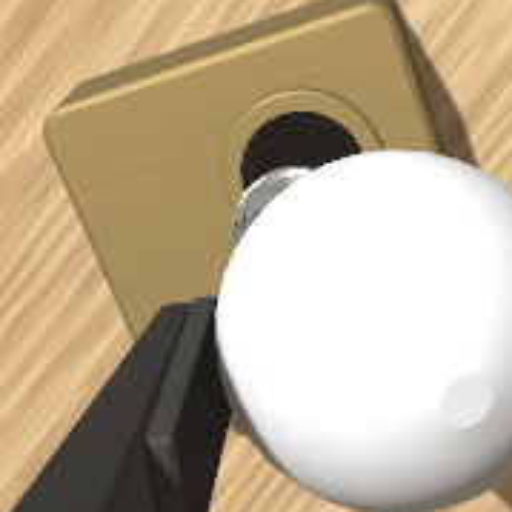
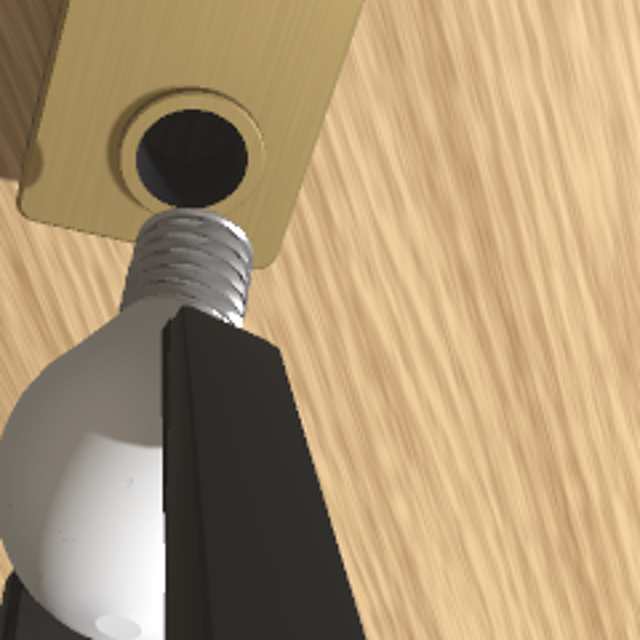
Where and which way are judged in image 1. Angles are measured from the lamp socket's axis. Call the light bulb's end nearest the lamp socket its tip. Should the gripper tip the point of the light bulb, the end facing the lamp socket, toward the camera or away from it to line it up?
Toward the camera
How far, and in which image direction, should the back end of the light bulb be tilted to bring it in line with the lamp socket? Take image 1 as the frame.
19° to the left
